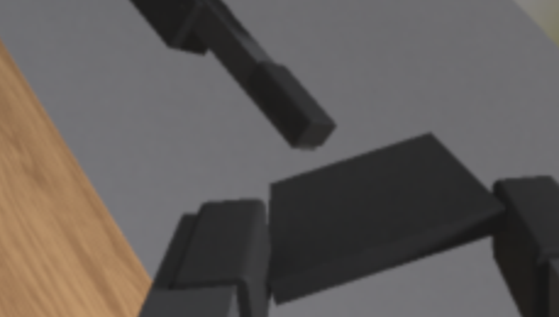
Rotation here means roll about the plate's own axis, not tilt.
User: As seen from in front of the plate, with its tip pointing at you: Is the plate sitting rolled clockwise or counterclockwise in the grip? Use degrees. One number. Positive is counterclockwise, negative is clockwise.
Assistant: -13.0
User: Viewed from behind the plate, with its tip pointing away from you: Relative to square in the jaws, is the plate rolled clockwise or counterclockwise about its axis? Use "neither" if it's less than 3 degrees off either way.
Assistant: counterclockwise
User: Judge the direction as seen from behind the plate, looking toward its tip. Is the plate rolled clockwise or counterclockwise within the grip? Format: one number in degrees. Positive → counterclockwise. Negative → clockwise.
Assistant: 13.0
